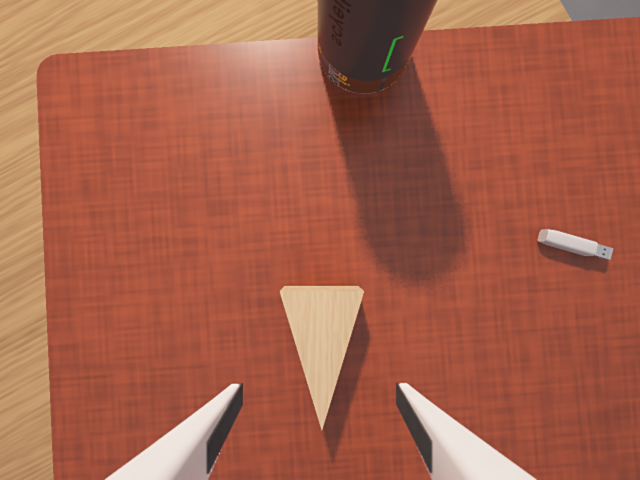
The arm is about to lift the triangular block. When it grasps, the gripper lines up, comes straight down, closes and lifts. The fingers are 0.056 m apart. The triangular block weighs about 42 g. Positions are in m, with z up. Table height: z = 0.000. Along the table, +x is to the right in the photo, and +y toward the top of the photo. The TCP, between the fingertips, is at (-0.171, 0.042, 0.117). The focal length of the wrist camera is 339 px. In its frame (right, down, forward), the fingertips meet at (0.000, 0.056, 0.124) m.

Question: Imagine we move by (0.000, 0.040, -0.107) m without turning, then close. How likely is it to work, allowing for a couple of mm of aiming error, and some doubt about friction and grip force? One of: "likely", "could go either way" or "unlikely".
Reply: unlikely
